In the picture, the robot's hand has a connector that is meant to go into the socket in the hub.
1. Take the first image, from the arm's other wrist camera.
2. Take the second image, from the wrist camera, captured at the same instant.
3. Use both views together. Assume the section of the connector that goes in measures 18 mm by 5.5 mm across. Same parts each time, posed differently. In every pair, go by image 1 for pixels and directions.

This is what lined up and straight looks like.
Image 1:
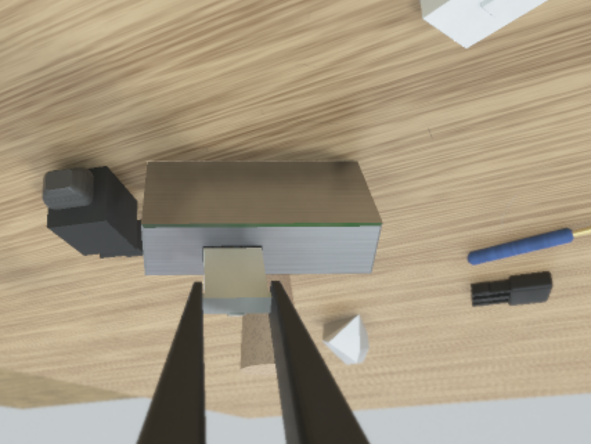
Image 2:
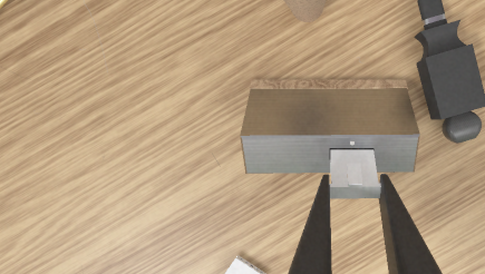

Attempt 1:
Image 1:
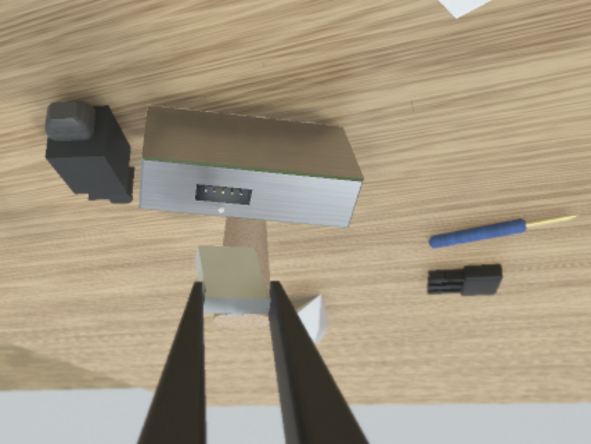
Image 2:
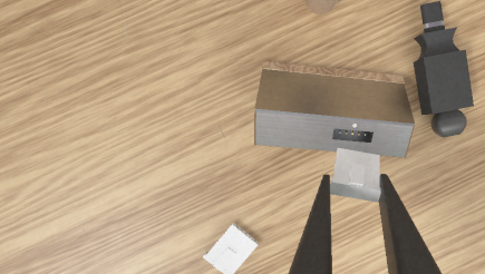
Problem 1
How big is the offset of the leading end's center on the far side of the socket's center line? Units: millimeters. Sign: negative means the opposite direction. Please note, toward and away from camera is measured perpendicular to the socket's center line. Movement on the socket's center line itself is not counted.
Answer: +6

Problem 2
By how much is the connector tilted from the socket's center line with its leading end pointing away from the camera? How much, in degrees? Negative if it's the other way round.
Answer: -3

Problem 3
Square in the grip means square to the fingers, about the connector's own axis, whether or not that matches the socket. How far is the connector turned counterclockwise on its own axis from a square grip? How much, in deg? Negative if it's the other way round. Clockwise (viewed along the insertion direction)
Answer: -8
